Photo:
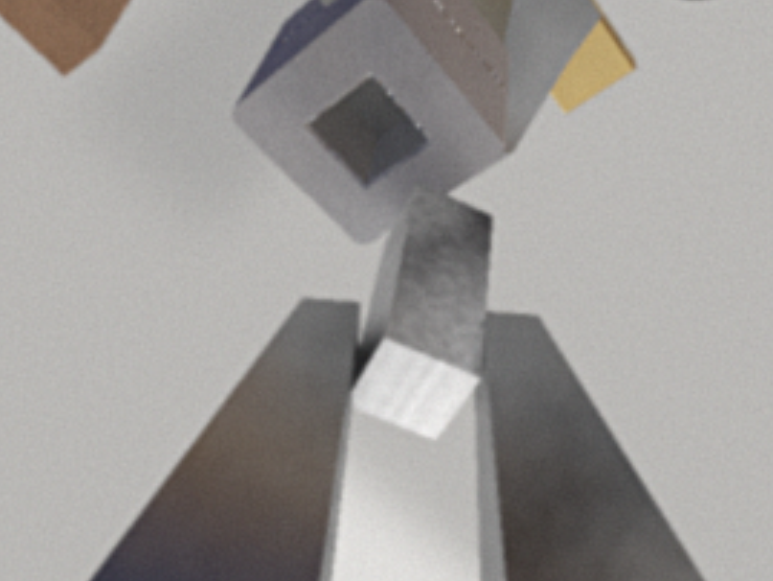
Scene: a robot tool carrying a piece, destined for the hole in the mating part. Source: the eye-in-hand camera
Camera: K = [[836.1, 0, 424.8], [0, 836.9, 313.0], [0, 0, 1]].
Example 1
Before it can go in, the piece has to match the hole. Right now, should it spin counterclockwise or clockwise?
clockwise

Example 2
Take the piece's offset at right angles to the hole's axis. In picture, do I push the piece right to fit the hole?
No

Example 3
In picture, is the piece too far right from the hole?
Yes

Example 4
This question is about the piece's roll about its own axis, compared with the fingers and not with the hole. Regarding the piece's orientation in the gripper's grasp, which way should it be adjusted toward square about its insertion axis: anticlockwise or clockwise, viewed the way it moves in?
Anticlockwise

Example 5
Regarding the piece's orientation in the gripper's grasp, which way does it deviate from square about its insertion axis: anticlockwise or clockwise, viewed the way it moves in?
Clockwise

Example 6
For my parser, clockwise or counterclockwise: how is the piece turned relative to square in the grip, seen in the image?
clockwise

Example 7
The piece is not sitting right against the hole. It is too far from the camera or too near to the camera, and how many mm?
Too far from the camera, by 7 mm.
